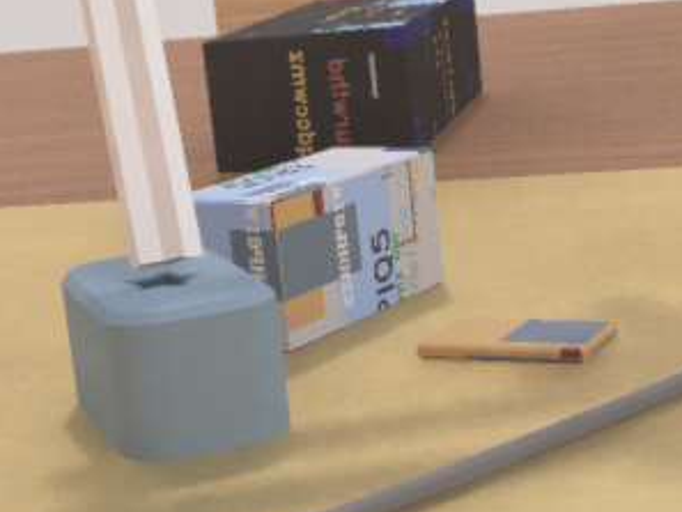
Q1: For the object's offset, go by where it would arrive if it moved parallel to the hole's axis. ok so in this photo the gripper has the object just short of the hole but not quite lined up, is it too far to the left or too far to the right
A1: too far to the right
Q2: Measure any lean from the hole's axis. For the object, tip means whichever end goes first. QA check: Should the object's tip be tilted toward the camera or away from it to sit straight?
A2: The tip should be tilted 16° away from the camera.
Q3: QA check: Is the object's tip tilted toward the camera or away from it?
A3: The tip is tilted 16° toward the camera.
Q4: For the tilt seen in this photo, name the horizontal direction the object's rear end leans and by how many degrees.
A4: Left, 4°
